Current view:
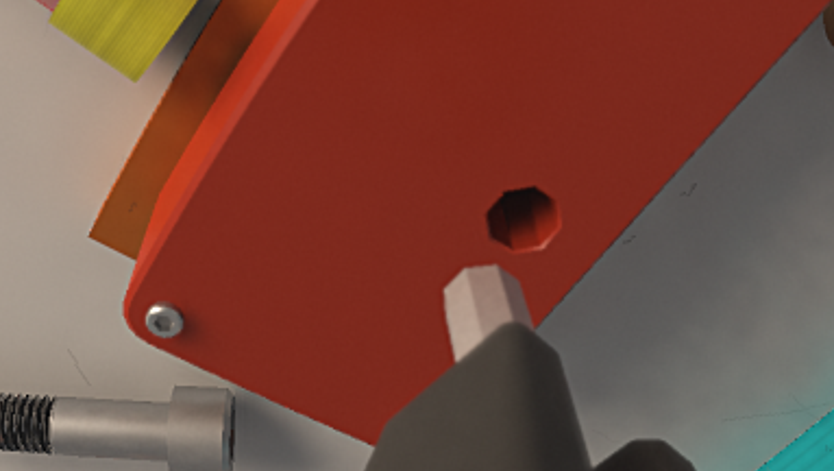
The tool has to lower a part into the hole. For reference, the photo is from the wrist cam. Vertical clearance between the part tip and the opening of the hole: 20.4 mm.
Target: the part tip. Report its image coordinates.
[482, 297]
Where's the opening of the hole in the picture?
[523, 220]
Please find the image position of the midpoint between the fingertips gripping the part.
[542, 441]
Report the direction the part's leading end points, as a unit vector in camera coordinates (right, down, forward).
[-0.20, -0.62, 0.76]
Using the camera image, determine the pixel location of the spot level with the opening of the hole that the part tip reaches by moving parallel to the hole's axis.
[460, 191]
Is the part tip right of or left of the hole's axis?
left
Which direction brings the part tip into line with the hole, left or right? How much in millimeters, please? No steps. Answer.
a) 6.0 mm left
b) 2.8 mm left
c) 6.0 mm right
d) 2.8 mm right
c
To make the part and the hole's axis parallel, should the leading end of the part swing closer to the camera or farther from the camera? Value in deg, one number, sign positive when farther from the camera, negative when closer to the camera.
2
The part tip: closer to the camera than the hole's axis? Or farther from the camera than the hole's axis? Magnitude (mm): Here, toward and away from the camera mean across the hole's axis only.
closer, 5.7 mm
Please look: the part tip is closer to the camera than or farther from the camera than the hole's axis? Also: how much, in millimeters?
closer, 5.7 mm
